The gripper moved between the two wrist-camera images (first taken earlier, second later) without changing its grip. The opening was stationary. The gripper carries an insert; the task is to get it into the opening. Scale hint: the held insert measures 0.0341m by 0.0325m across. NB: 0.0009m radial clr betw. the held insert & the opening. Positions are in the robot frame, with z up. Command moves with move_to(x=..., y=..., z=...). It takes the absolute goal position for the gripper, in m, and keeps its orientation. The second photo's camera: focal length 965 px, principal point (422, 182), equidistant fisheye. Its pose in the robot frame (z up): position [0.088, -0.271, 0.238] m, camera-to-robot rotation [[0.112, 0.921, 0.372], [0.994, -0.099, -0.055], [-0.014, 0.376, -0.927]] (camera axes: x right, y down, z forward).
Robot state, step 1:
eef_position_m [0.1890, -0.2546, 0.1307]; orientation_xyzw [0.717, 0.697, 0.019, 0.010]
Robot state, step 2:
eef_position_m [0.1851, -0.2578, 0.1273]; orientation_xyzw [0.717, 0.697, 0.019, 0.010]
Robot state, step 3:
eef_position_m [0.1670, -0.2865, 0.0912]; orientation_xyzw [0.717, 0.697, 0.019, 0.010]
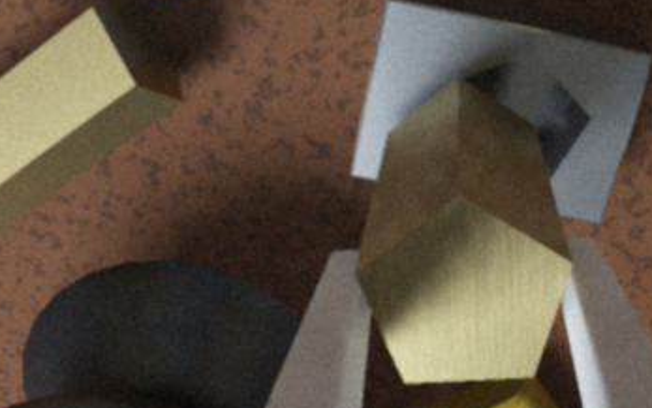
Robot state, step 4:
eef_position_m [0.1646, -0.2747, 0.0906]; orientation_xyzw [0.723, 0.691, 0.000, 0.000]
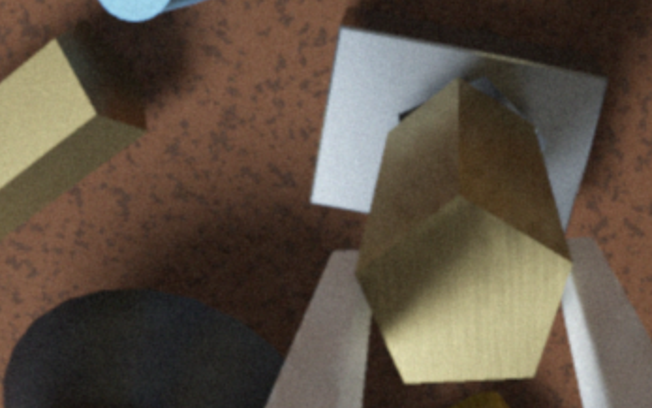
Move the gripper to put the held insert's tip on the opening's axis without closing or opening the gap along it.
move_to(x=0.1664, y=-0.2733, z=0.0906)
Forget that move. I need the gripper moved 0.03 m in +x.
move_to(x=0.1946, y=-0.2747, z=0.0906)
